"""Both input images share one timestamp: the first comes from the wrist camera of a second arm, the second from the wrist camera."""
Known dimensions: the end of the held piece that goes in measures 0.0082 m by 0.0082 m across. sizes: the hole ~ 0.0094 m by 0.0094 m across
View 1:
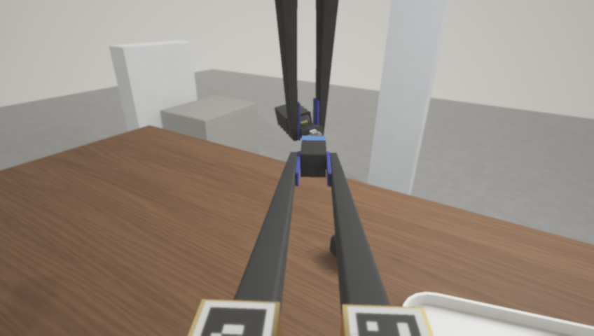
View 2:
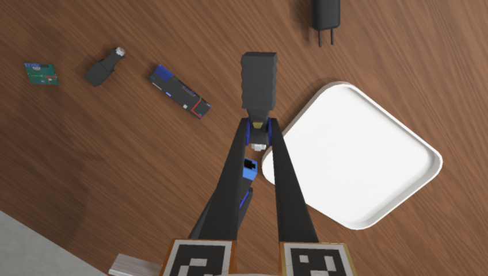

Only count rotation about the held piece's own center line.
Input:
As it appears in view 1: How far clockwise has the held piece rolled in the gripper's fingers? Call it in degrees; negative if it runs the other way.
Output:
-10
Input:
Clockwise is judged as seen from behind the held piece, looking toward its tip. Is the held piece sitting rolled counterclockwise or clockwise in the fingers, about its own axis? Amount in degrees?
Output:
Clockwise, 10°
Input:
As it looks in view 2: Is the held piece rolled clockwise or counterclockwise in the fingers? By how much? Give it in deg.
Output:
Clockwise, 10°
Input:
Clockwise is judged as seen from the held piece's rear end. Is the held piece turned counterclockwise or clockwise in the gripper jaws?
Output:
Clockwise
